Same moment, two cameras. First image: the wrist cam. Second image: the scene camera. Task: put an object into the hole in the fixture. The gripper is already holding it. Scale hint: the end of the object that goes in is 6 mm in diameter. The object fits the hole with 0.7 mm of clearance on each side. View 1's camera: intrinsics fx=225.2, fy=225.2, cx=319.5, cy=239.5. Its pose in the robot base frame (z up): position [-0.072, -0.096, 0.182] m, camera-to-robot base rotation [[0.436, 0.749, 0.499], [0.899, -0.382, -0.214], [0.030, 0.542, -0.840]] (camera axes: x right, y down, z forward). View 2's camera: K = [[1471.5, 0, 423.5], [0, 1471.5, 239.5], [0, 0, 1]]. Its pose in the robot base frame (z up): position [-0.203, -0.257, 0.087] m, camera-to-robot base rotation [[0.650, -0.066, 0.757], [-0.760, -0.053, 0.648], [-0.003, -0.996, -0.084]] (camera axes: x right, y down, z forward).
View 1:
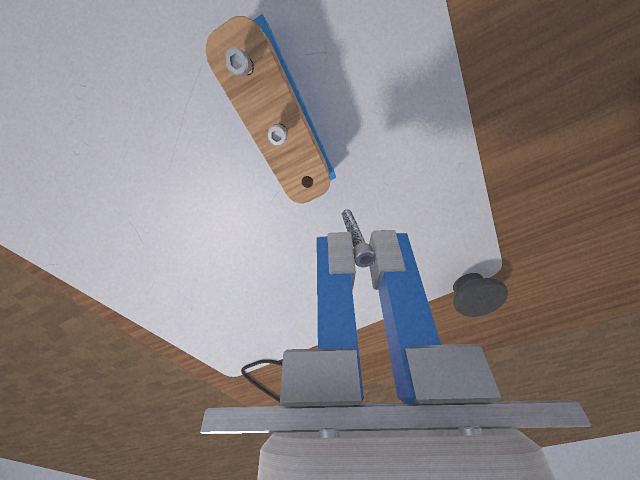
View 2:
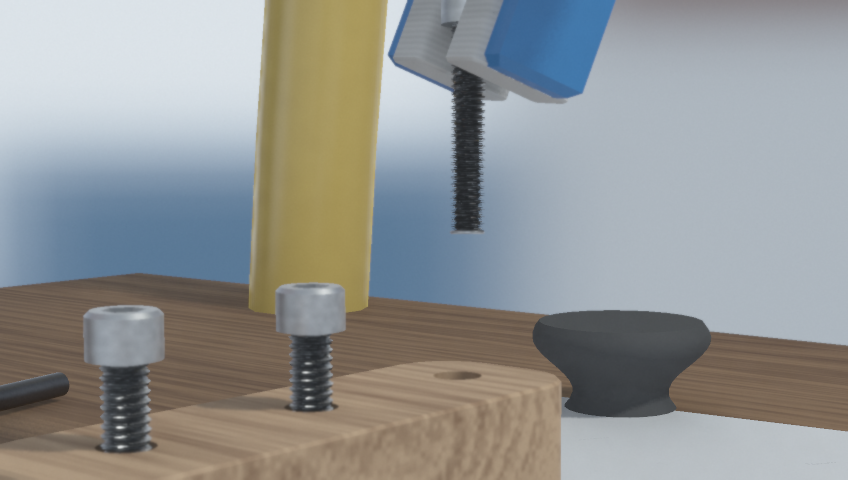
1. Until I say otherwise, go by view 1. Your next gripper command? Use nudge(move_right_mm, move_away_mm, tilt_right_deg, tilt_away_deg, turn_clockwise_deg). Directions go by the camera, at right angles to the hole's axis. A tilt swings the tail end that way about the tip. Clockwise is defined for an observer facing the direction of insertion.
nudge(-20.1, -15.2, -4, -3, 0)
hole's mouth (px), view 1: (307, 181)
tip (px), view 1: (346, 213)
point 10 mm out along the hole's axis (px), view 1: (307, 187)
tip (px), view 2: (467, 234)
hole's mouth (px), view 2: (457, 375)
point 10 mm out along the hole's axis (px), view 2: (457, 309)
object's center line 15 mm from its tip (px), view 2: (467, 143)
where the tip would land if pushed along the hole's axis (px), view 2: (467, 349)
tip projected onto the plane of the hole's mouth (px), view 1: (342, 200)
